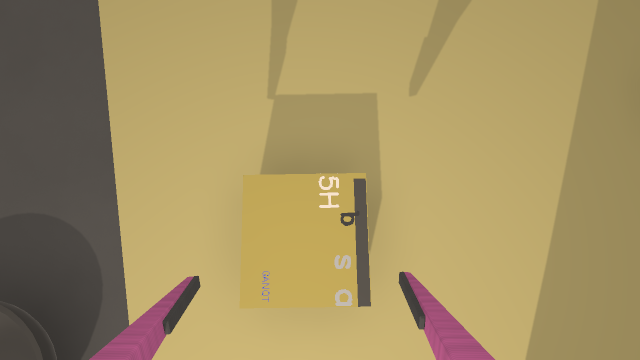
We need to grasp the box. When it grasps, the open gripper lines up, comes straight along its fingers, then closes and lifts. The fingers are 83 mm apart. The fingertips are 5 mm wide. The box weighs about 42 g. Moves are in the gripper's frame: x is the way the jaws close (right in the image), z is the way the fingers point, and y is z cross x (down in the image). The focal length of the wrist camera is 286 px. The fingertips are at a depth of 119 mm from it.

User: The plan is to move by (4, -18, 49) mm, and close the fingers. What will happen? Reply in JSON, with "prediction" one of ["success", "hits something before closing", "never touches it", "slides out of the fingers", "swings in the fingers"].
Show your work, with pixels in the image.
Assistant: Open fingertips: (237, 200) and (383, 197)
Their height above the table: 28 mm
Way in: clear.
The fingers overlap it by 10 mm from their tips.
Width at the pads: 66 mm
Once gripped, the pads press on it head-on.
Weight: about 42 g
Center of mass: (306, 236)
The pads can hold that.
Answer: {"prediction": "success"}

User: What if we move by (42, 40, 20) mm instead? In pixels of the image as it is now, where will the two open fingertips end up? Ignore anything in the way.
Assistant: (306, 321) and (465, 318)

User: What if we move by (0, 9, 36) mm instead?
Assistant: (228, 254) and (380, 251)

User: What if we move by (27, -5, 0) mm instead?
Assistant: (262, 269) and (463, 265)

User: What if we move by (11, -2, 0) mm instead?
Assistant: (225, 276) and (424, 272)
